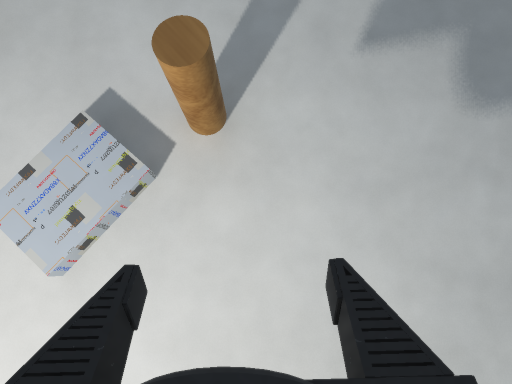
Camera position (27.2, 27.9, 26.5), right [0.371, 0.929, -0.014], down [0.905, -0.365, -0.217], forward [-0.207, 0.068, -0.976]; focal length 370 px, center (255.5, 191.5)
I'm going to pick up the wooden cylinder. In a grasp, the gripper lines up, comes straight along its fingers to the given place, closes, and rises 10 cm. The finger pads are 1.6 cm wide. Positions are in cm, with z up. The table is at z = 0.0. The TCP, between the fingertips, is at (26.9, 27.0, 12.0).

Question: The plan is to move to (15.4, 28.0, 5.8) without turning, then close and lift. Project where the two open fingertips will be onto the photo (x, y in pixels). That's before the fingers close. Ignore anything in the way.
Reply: (132, 92) and (246, 88)

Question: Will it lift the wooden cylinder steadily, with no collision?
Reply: Yes
